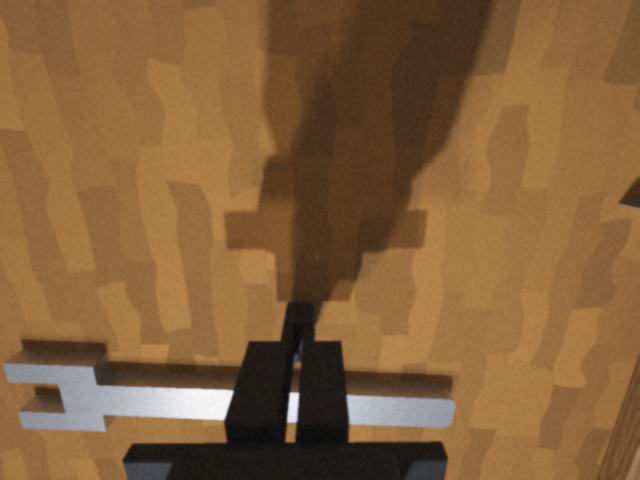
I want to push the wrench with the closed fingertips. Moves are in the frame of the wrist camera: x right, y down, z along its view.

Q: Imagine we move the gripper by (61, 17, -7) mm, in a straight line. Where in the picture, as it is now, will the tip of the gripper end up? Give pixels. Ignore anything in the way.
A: (422, 358)

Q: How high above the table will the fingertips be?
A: 18 mm

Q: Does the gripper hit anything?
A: No.

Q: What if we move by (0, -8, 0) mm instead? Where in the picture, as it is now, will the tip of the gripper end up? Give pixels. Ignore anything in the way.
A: (300, 305)
